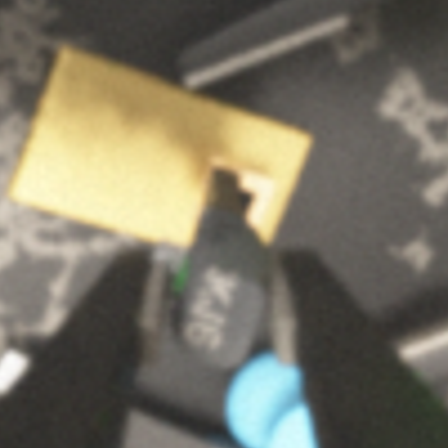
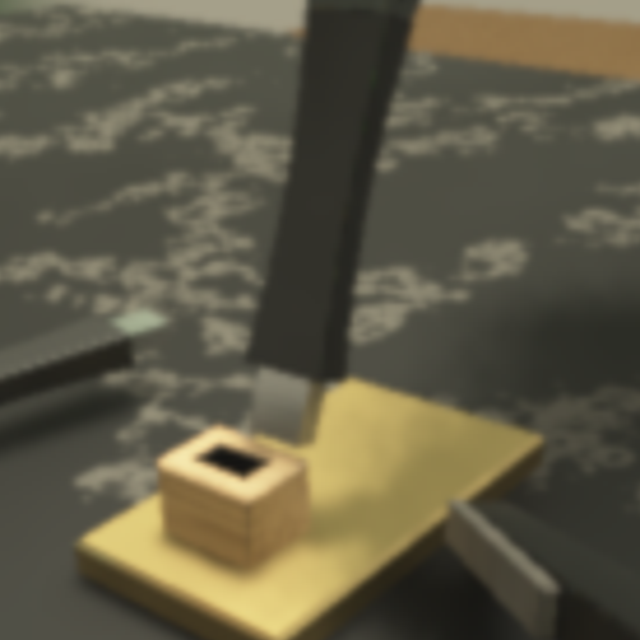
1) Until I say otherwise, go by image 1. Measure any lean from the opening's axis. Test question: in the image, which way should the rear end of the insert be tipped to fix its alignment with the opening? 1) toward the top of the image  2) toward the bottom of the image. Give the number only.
2
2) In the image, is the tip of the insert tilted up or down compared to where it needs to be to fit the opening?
down
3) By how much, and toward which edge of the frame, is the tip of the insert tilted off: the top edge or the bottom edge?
8° toward the bottom edge
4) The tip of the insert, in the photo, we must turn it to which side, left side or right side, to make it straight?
left
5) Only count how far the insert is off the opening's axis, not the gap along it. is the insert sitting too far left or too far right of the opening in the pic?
too far left
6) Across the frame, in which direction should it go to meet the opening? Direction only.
right
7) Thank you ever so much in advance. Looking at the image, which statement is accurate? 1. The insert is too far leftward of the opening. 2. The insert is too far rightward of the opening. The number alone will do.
1
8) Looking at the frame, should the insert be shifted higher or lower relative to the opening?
Lower
